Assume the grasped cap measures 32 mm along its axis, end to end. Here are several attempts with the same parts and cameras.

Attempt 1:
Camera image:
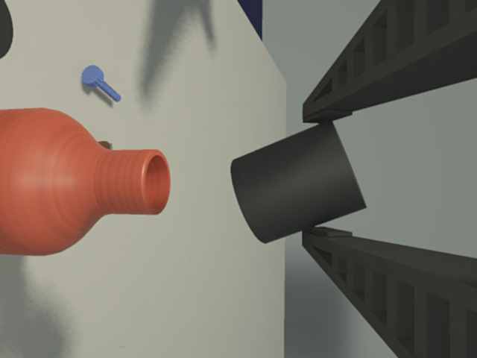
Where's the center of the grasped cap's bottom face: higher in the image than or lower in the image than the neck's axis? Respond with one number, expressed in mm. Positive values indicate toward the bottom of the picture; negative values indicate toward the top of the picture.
+5.7
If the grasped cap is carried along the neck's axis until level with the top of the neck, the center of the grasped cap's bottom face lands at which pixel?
(156, 199)

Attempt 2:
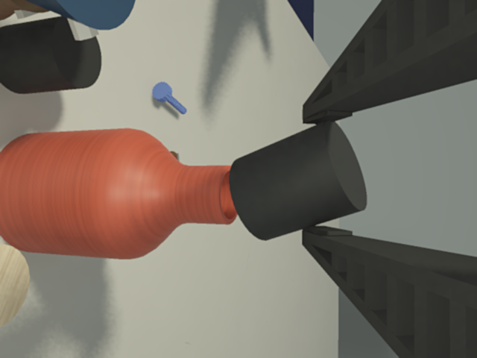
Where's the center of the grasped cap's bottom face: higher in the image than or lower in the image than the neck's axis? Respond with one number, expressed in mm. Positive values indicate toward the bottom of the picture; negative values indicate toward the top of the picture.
+1.2
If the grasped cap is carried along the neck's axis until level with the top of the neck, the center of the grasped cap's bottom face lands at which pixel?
(211, 198)

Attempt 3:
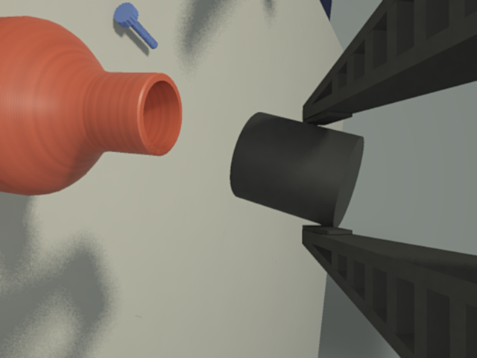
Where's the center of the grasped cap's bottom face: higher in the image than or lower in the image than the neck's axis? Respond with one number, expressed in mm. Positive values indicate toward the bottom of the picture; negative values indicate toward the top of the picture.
+9.6
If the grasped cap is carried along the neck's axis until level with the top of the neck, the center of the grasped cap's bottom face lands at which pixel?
(209, 151)

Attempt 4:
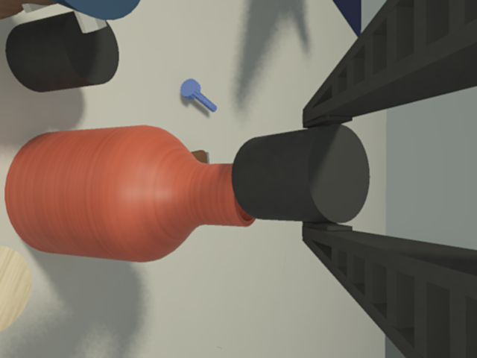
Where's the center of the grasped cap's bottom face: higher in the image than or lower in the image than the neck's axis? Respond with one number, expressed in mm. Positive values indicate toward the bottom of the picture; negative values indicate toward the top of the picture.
-5.6
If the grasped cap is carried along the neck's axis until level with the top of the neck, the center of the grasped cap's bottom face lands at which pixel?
(248, 178)

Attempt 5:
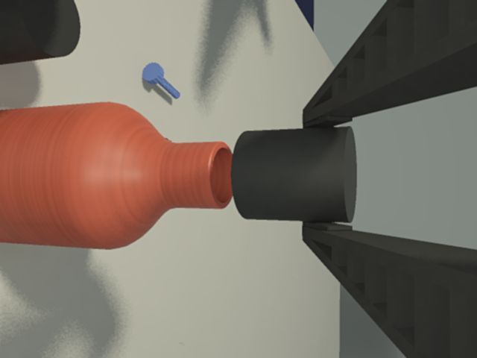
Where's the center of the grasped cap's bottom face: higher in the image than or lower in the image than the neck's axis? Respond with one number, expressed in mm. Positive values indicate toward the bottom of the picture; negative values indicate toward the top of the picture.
0.0
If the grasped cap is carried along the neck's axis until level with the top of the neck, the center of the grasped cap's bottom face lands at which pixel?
(223, 175)

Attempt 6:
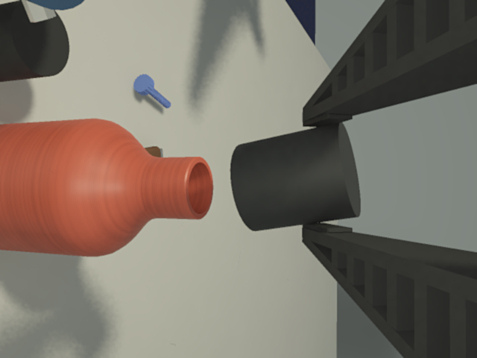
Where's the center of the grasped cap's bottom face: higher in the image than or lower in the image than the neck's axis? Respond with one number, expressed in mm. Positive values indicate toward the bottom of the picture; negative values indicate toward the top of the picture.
-0.3
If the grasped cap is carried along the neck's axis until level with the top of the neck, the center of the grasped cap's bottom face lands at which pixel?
(191, 187)

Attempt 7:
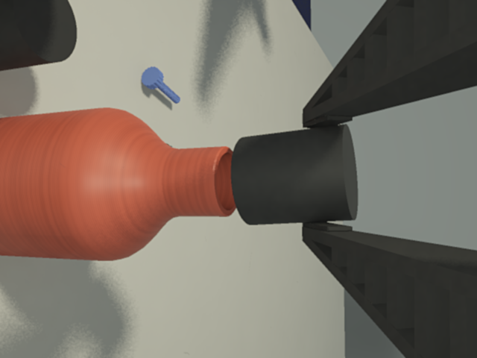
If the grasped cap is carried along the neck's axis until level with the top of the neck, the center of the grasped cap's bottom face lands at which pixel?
(234, 181)

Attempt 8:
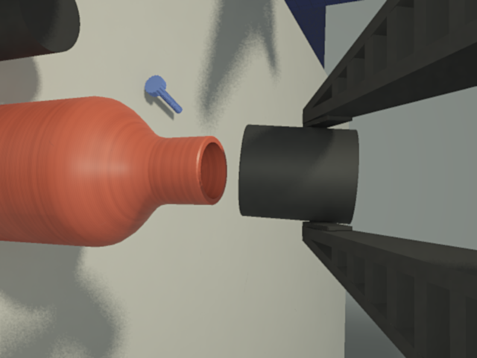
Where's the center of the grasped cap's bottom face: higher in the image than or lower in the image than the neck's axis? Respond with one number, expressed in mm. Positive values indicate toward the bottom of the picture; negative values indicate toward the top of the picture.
0.0
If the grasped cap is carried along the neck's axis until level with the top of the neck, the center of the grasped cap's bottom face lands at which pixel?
(213, 170)
